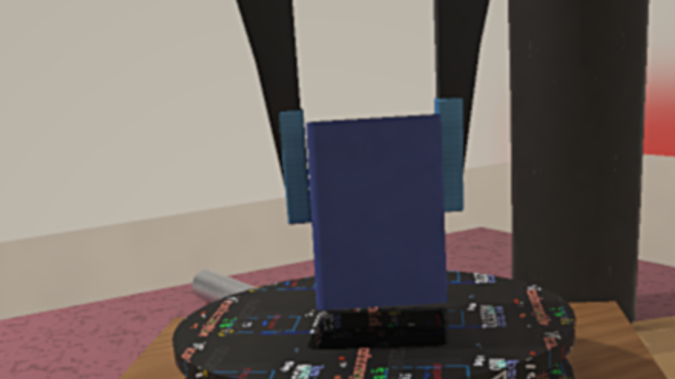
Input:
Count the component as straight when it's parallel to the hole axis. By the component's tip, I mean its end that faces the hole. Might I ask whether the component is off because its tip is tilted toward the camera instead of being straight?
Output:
Yes
